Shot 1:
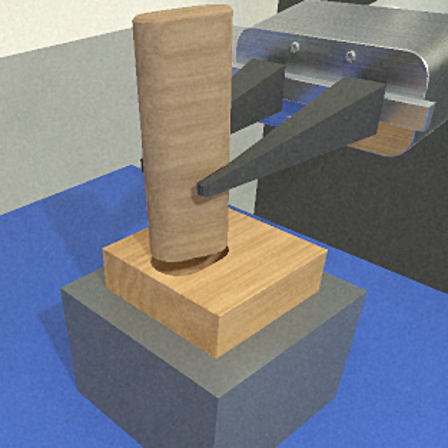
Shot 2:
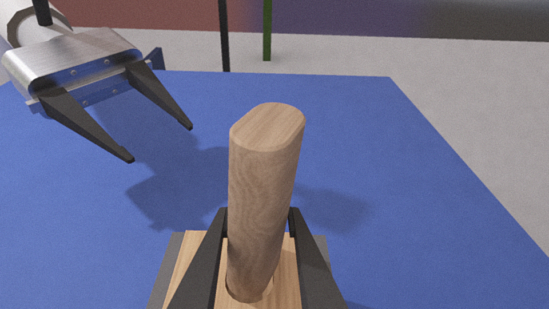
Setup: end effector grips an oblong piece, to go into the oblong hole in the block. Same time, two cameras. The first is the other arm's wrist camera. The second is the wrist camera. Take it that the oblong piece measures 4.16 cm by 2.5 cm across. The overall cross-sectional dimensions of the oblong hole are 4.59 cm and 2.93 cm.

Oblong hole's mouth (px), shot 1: (190, 254)
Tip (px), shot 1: (189, 249)
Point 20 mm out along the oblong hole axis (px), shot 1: (191, 219)
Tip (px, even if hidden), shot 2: (254, 268)
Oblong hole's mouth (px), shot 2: (250, 267)
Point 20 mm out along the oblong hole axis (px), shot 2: (249, 247)
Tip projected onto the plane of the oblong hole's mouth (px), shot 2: (254, 269)
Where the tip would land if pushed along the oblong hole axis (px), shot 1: (189, 251)

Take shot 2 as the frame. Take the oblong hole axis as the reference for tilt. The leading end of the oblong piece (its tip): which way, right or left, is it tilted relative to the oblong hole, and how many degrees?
Left, 4°

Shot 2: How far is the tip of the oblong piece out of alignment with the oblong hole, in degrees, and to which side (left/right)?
4 degrees, left

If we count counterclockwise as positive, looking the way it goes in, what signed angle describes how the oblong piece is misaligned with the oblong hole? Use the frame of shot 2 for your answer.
-24°

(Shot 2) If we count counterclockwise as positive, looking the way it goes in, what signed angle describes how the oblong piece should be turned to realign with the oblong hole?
24°

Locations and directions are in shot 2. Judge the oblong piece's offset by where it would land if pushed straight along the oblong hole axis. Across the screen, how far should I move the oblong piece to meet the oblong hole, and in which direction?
2.3 mm to the left

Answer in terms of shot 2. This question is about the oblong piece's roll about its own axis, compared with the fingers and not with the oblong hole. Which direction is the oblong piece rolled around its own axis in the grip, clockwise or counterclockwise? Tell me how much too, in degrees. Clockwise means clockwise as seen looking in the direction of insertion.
26 deg clockwise
